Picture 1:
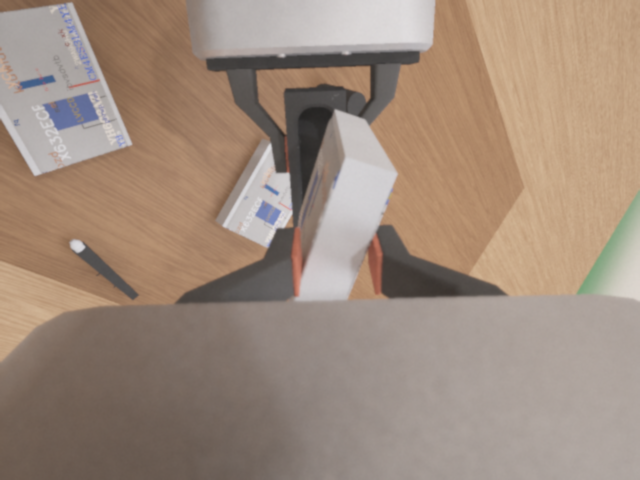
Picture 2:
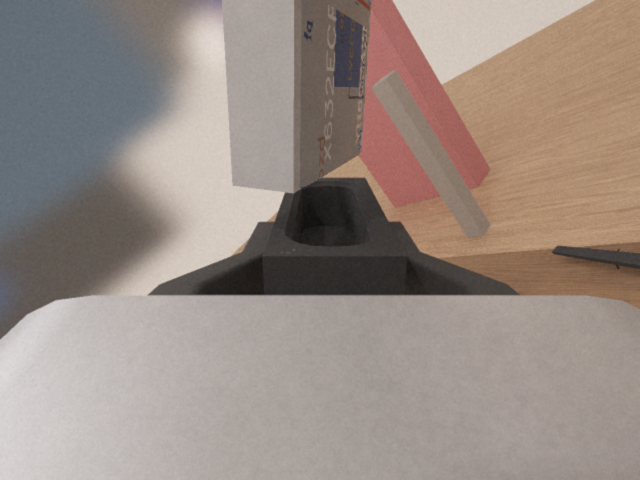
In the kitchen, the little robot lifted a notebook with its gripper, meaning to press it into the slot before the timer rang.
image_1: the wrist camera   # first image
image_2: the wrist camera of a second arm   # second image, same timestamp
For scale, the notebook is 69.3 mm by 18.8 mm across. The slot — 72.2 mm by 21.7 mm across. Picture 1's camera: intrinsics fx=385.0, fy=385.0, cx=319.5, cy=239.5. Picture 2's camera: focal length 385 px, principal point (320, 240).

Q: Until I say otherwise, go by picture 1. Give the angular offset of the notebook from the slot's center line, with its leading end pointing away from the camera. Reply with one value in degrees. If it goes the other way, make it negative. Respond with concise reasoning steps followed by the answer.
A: If it were straight, the notebook would be seen about 18° from end-on
It's seen about 17° from end-on
Its rear end leans 18 - 17 = 1° toward the camera, so its leading end points away from the camera
Answer: 1

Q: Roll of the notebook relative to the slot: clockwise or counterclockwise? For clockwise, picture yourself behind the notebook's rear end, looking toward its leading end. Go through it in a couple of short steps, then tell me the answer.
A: Across its leading end, its midline runs from (314, 171) to (344, 180)
Matched to the slot, that would run from (313, 176) to (345, 175)
So it's rolled about 20° clockwise
Answer: Clockwise

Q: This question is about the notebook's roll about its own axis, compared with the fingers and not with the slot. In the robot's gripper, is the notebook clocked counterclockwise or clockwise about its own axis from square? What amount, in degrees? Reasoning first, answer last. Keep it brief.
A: Across its leading end, its midline runs from (314, 171) to (344, 180)
Square in the fingers, that would run from (313, 176) to (345, 175)
So it's rolled about 19° clockwise
Answer: Clockwise, 19°

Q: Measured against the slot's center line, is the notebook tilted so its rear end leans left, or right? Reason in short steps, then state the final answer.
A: Leading end at (329, 175)
50 mm back along its center line: (331, 209)
If it were straight, that would be at (334, 211)
The difference has a component of 3.1 px left
At about 2.24 px/mm, that's 3.1 / 2.24 = 1.4 mm
Its rear end leans asin(1.4 / 50) = 2° that way, so its leading end points right
Answer: Left

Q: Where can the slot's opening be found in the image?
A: (318, 170)

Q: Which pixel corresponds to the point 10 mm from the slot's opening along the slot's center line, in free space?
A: (318, 176)

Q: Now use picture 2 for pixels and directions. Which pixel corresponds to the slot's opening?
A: (328, 204)

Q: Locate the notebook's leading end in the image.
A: (311, 165)

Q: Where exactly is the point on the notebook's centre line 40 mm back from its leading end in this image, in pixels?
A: (314, 26)

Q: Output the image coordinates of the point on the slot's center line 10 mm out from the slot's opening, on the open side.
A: (329, 175)

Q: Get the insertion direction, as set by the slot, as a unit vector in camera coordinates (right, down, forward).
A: [0.00, 0.93, 0.36]

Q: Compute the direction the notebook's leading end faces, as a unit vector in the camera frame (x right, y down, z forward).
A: [-0.03, 0.93, 0.37]

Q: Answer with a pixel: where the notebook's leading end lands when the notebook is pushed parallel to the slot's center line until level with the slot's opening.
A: (311, 205)

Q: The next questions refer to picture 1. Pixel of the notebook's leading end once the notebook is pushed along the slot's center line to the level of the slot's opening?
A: (328, 168)

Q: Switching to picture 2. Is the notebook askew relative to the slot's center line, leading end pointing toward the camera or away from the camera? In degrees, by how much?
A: Away, 1°

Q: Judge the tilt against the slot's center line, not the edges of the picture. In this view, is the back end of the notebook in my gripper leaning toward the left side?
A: No

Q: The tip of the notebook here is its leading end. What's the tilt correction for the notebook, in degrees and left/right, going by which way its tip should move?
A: 2° right
